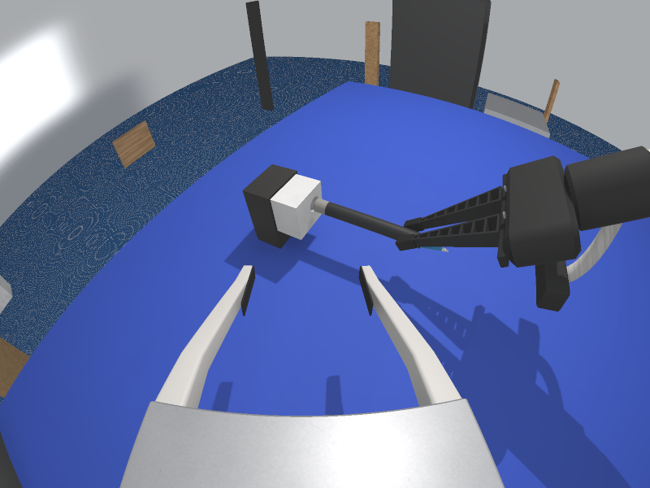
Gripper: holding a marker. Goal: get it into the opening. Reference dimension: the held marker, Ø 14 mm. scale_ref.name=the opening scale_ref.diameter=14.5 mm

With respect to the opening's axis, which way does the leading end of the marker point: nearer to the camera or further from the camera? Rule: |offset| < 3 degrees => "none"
none

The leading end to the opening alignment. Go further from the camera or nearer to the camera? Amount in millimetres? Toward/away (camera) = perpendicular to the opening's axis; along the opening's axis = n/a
Hard to tell from this view: probably between 7.0 mm nearer and 4.0 mm further. A closer look or another angle would help.
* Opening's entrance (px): [314, 204]
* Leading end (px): [316, 204]
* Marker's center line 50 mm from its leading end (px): [361, 219]
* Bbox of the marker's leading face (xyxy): [313, 199, 319, 210]
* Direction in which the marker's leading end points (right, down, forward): [-0.87, -0.34, 0.35]
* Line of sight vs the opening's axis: 65 degrees
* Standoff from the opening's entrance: 1.9 mm
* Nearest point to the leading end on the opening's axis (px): [316, 204]
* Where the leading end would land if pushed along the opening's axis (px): [314, 204]
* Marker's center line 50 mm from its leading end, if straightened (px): [360, 219]
